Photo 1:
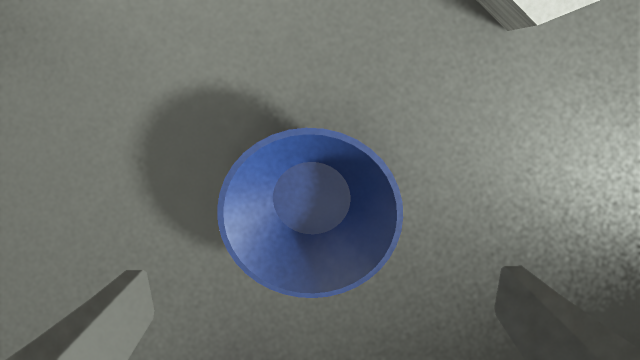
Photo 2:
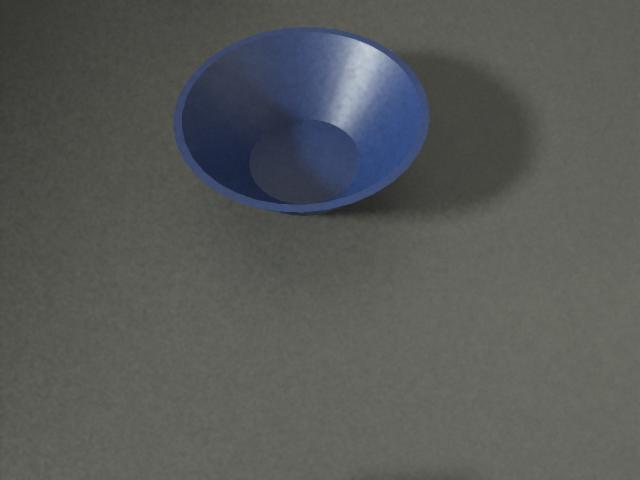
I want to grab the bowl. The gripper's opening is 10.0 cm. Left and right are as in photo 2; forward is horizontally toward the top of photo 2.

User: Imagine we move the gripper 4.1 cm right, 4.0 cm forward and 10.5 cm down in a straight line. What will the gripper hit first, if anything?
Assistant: Nothing
